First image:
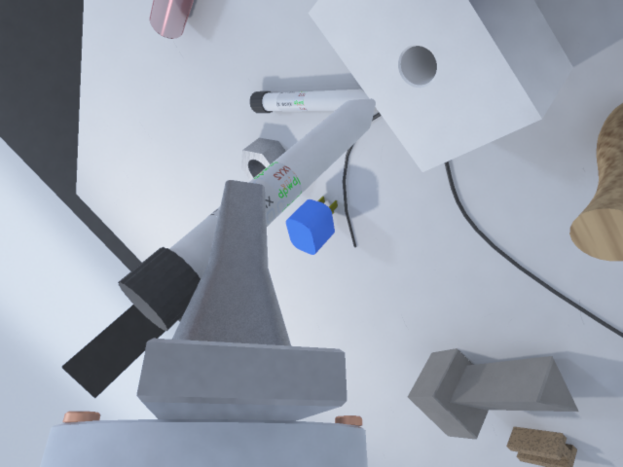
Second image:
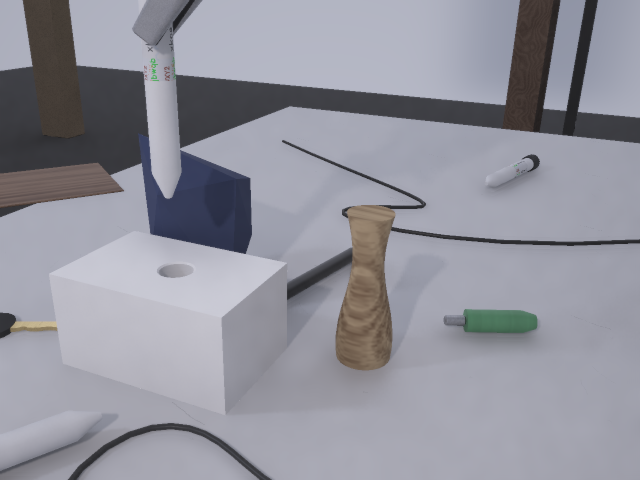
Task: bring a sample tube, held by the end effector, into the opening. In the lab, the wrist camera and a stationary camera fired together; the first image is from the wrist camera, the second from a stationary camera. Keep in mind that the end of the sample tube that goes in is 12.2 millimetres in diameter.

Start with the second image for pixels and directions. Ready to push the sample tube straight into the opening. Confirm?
Yes. It's lined up and straight, so slide it straight in.

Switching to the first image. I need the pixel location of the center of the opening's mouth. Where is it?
[417, 66]

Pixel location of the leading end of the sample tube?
[372, 102]

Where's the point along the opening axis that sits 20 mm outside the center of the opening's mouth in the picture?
[393, 88]

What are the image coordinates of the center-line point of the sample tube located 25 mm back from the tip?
[332, 137]

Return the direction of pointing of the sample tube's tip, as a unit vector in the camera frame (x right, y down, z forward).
[0.59, -0.62, 0.52]

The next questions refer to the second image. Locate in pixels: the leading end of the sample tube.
[168, 197]

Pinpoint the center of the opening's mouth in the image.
[176, 269]

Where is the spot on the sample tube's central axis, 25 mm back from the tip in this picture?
[164, 139]

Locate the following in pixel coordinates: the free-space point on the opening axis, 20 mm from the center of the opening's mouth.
[173, 227]

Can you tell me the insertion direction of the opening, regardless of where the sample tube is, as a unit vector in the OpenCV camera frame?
[-0.03, 0.92, 0.39]

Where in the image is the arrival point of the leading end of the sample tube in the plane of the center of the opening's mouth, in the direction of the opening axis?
[173, 269]

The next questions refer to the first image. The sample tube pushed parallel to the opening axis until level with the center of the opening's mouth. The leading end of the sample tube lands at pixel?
[415, 64]
